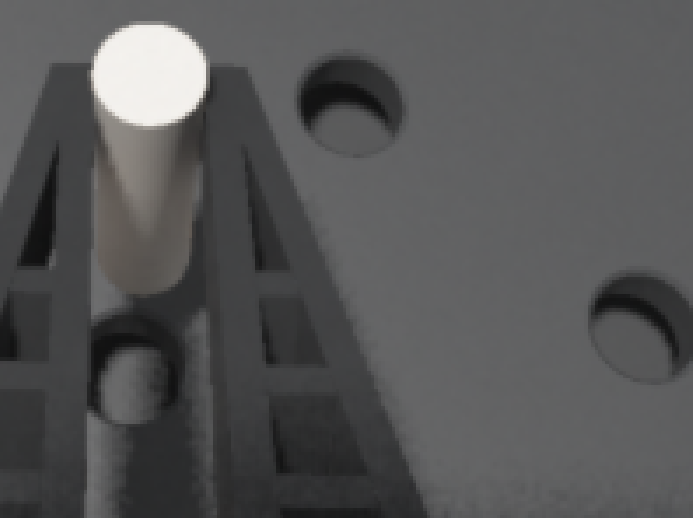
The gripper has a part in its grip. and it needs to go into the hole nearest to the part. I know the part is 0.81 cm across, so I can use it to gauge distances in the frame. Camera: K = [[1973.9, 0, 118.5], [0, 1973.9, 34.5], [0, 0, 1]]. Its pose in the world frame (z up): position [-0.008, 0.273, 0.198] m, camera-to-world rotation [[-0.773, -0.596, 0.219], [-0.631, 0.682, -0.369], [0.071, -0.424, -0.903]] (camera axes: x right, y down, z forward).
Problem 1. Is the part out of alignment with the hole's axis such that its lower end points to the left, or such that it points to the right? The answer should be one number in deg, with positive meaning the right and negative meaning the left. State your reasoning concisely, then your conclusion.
Lower end at (143, 255)
30 mm back along its center line: (148, 105)
If it were straight, that would be at (176, 122)
The difference has a component of 31.2 px to the left
At about 13.7 px/mm, that's 31.2 / 13.7 = 2.3 mm
Its tail end leans asin(2.3 / 30) = 4° that way, so its lower end points to the right
So: +4
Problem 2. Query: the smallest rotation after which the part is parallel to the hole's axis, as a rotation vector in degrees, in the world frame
[0, -5, 0]
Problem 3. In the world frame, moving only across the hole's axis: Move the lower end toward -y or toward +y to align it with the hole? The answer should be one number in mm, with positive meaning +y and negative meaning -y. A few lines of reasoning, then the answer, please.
Move to the right ≈ 1.4 mm, along [-0.91, -0.42, 0.00]
Move further from the camera ≈ -6.0 mm, along [0.42, -0.91, 0.00]
y: 1.4 × -0.42 + -6.0 × -0.91 = 4.9 mm
So: +4.9
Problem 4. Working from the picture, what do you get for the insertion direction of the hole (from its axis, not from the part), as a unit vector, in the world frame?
[0.00, 0.00, -1.00]
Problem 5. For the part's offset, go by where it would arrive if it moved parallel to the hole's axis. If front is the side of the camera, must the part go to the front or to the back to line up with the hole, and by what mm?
To the front, 6.0 mm.
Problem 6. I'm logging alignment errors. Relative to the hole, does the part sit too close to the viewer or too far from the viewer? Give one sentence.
It sits too far from the viewer.
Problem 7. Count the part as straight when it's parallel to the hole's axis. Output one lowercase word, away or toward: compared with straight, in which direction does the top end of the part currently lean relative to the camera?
away
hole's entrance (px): (129, 366)
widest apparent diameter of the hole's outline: 113 px
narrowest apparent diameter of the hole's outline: 109 px
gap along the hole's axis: 13.3 mm
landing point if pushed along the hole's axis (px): (131, 301)
